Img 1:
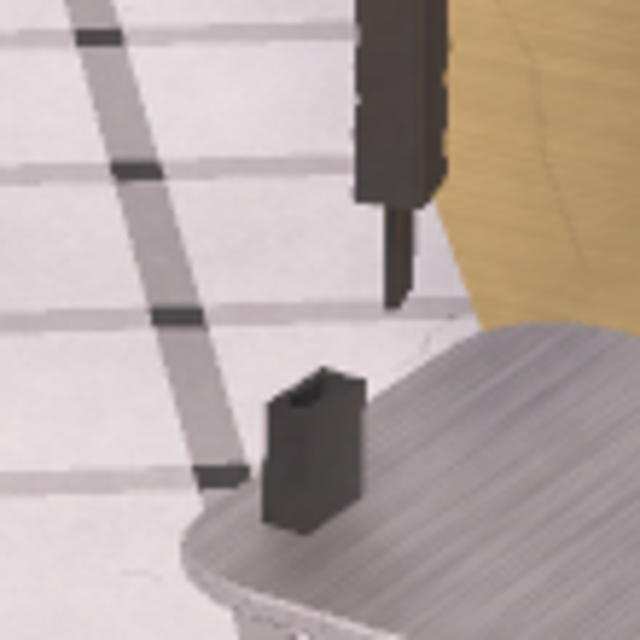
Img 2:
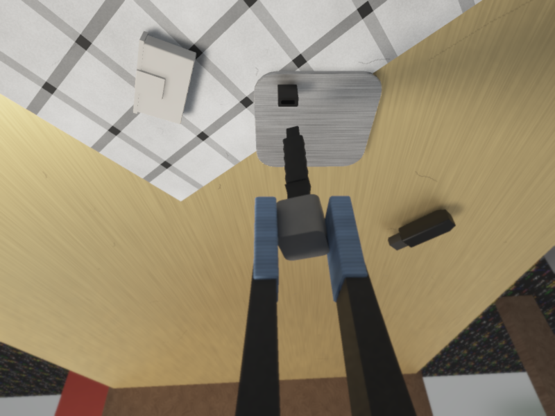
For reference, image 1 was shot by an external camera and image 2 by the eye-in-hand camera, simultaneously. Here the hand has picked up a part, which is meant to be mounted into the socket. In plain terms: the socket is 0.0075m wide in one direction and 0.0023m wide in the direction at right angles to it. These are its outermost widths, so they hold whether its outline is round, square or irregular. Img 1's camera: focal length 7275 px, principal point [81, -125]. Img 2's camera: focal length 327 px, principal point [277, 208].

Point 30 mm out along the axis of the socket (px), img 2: [291, 141]
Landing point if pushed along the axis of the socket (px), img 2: [291, 115]
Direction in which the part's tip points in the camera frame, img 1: [0.00, 0.94, 0.35]
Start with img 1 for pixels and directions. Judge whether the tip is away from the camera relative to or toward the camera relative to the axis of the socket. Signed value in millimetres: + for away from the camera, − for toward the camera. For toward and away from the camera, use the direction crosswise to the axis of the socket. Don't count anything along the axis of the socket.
-2
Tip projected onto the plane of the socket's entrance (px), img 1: [395, 405]
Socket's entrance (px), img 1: [315, 392]
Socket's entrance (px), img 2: [288, 102]
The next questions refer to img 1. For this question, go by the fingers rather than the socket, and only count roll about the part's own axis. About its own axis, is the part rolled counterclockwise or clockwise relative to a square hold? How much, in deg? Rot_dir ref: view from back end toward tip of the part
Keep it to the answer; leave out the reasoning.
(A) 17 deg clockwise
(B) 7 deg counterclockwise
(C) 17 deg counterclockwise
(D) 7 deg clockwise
C
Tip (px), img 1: [398, 298]
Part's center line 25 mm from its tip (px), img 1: [402, 45]
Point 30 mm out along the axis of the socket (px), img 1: [322, 94]
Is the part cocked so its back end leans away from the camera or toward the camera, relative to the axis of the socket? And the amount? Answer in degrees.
Away, 1 deg
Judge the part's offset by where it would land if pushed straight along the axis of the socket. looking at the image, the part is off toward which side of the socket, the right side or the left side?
the right side
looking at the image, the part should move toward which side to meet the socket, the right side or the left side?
the left side
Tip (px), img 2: [292, 128]
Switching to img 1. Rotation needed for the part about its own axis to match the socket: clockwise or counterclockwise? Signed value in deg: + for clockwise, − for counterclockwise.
17
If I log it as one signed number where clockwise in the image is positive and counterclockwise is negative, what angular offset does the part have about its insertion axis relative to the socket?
-17°
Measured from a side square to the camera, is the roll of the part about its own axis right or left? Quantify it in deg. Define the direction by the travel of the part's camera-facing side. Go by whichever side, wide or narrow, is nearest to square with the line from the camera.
Unclear from this view: somewhere between 43 deg left and 5 deg left. I'd look again from closer, or from another side.
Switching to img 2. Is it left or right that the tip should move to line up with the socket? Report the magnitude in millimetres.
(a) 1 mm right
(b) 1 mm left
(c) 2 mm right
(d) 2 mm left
b
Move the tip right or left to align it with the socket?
Left
